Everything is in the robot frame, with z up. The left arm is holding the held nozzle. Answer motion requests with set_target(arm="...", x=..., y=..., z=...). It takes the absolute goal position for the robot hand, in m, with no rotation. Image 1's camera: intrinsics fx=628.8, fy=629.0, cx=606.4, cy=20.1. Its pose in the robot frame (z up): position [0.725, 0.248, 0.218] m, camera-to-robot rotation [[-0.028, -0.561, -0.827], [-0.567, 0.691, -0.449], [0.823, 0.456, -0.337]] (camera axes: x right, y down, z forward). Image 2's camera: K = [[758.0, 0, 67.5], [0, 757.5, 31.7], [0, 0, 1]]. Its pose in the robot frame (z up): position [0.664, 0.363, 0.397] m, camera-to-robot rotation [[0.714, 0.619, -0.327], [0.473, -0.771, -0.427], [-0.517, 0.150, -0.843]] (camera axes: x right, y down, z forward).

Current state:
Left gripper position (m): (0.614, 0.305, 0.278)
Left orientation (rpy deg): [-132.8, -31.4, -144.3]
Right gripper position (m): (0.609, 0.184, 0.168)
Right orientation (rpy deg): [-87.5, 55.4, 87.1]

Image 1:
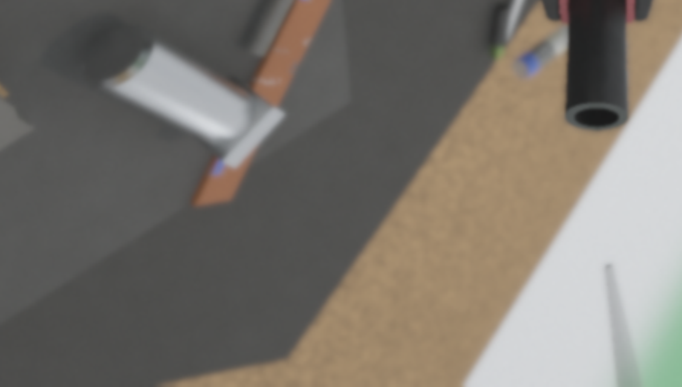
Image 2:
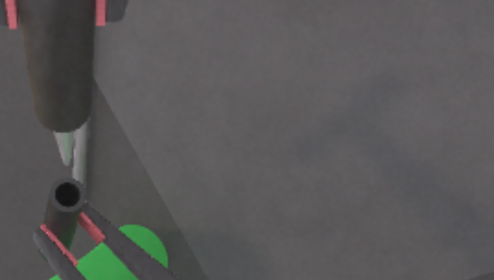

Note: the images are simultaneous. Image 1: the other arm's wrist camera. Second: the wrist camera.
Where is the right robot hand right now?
(0.609, 0.184, 0.168)

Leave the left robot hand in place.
set_target(arm="left", x=0.614, y=0.305, z=0.278)
